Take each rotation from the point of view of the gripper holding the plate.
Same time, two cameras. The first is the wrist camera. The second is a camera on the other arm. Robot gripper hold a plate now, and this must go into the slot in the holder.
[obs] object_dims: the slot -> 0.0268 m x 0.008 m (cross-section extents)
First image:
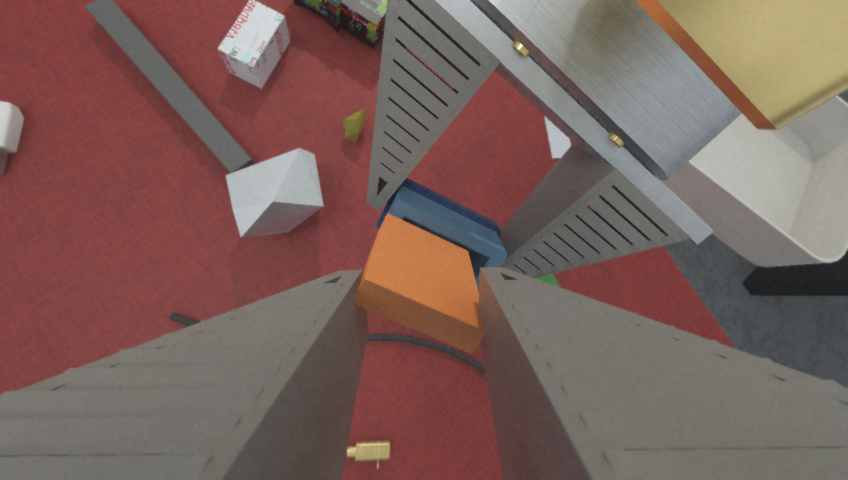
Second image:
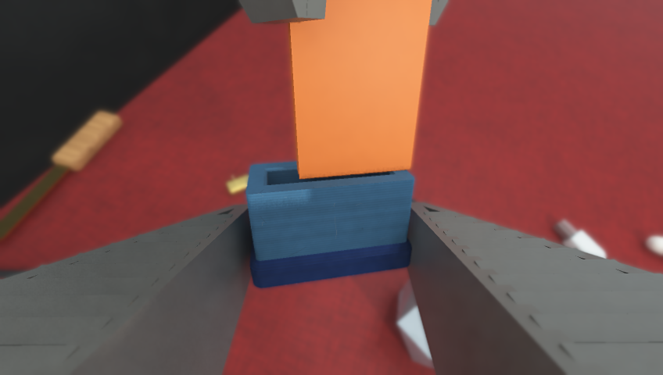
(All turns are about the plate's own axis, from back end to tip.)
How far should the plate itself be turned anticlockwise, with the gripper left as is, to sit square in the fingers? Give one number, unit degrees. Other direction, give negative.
28
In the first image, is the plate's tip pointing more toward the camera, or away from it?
away
